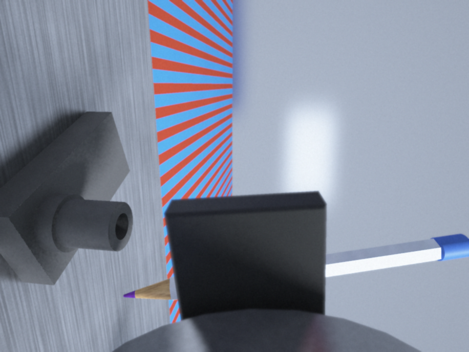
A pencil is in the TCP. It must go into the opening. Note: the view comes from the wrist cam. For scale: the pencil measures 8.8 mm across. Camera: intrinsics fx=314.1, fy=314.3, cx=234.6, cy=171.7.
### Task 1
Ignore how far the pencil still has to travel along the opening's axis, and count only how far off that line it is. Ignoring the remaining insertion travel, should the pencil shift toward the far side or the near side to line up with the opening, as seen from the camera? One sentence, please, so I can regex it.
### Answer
It should shift toward the far side.
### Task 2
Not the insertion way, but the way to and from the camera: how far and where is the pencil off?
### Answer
7 mm too close to the camera
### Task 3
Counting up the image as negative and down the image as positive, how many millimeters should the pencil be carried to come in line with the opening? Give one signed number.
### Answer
-25 mm
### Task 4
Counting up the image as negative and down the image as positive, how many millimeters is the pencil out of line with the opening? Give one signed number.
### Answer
+25 mm
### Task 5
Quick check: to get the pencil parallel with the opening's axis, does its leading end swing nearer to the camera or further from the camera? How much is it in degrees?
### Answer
9 degrees further
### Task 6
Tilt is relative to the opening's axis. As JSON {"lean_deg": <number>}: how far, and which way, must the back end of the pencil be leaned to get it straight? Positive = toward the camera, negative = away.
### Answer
{"lean_deg": 9}
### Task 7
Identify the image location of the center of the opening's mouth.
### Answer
(122, 226)
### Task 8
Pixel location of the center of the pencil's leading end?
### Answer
(123, 295)
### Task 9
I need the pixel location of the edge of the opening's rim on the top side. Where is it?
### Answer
(124, 213)
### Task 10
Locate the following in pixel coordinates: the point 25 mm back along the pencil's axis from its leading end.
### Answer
(194, 285)
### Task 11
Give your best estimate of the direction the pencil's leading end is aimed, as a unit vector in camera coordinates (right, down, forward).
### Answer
[-0.99, 0.12, -0.07]
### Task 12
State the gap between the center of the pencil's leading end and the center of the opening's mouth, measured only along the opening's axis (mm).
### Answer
9
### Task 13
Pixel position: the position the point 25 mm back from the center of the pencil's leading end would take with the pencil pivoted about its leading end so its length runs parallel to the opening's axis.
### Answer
(192, 302)
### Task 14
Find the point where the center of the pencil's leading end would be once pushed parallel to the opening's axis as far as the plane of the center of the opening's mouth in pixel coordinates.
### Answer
(100, 293)
